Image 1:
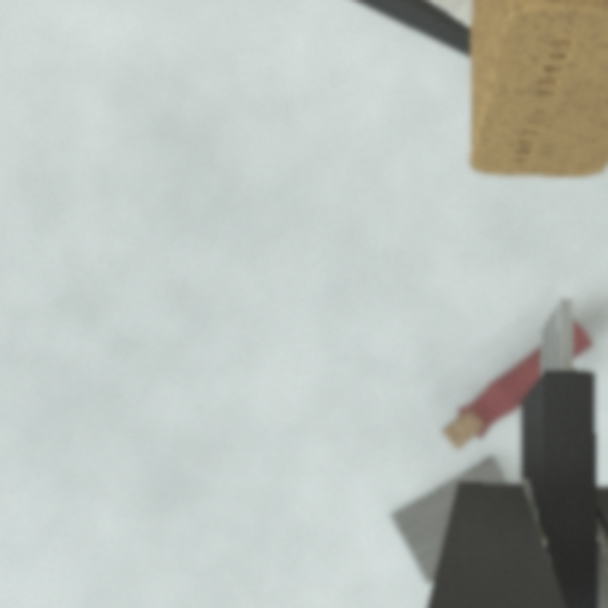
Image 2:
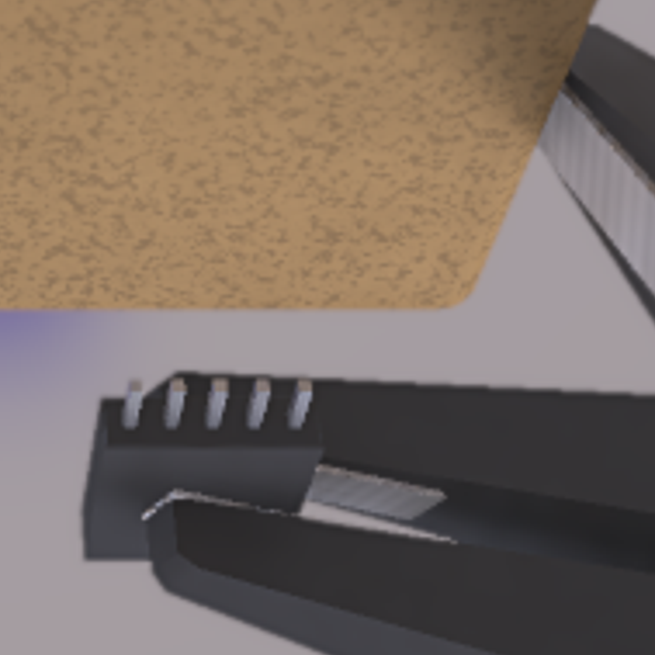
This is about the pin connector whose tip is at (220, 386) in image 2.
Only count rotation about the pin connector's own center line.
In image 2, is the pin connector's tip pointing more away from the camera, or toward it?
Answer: Toward
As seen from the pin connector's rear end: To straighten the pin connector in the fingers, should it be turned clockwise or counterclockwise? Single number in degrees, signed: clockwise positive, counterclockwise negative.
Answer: 0
